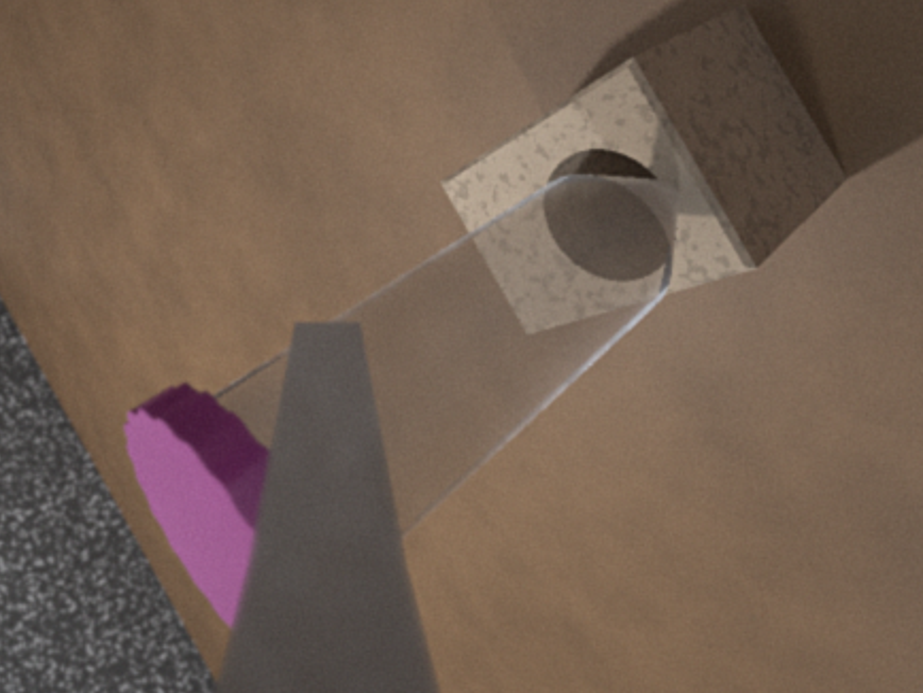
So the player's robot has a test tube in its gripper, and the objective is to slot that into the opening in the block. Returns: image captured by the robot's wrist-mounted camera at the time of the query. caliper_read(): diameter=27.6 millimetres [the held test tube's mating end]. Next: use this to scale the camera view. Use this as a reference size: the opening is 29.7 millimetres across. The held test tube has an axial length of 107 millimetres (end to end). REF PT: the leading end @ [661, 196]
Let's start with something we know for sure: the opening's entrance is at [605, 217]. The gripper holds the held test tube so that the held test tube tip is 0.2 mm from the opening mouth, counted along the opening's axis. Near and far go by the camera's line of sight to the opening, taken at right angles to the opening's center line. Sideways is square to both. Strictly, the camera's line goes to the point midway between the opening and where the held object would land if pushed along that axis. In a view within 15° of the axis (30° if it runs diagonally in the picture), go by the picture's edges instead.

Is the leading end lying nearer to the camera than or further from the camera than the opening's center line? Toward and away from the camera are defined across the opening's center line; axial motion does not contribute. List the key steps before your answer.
Leading end at [661, 196], opening at [605, 217]
Gap along the axis ≈ 0.2 mm
Pushed straight in, it lands at [662, 196]
Its miss has a component of 57.0 px nearer to the camera
Scale that way ≈ 4.34 px/mm
Offset = 57.0 / 4.34 = 13.1 mm
=> nearer
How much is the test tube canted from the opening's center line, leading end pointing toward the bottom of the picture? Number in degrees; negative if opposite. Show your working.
Leading end at [661, 196]
50 mm back along its center line: [507, 314]
If it were straight, that would be at [505, 309]
The difference has a component of 4.9 px toward the bottom of the picture
At about 6.57 px/mm, that's 4.9 / 6.57 = 0.7 mm
Its tail end leans asin(0.7 / 50) = 1° that way, so its leading end points toward the top of the picture
=> -1
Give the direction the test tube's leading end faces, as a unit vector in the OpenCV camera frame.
[0.73, -0.41, 0.54]
